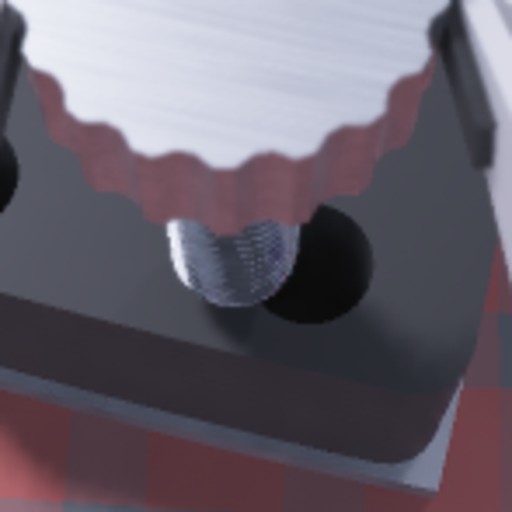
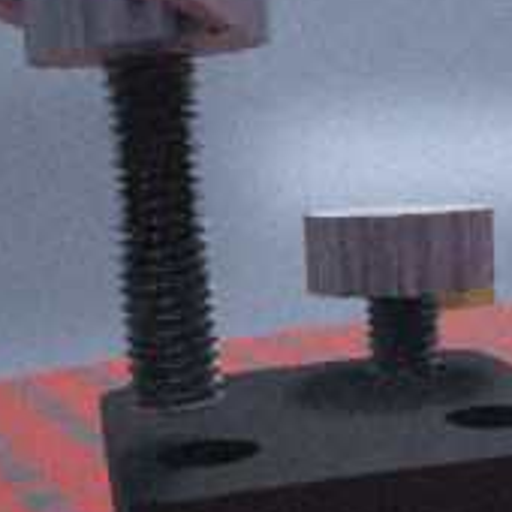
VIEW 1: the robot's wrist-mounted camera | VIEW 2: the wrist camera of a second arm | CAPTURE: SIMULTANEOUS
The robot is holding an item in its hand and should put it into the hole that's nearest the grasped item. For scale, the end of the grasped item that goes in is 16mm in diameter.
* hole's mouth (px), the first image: (309, 262)
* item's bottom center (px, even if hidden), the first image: (234, 251)
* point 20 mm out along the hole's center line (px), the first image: (314, 207)
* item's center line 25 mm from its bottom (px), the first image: (233, 176)
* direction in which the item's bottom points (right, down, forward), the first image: [0.03, 0.54, 0.84]
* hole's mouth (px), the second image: (207, 452)
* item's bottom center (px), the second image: (177, 404)
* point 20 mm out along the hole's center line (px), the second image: (195, 328)
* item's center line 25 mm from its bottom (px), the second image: (163, 253)
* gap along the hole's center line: 6 mm
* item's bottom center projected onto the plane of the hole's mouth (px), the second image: (181, 442)
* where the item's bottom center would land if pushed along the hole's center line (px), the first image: (235, 267)
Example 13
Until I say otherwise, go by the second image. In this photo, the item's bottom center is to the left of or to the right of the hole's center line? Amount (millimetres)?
left, 4 mm
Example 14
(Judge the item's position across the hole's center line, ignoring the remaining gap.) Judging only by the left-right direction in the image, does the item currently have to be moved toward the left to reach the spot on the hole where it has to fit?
No
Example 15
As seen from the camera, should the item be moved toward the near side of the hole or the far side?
near
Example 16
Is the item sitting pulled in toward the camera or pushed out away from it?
Pushed out away from the camera, 9 mm.
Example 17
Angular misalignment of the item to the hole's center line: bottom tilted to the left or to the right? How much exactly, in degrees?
0 degrees
